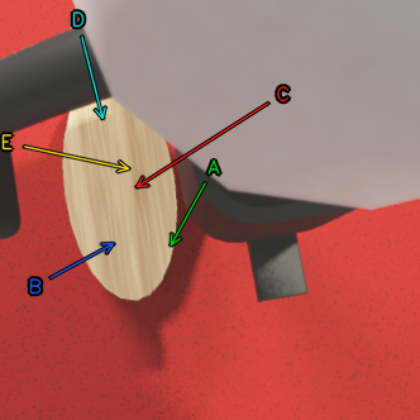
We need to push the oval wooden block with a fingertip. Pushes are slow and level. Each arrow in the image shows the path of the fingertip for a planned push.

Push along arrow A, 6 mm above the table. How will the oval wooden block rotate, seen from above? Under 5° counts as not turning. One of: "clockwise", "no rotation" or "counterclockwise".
clockwise
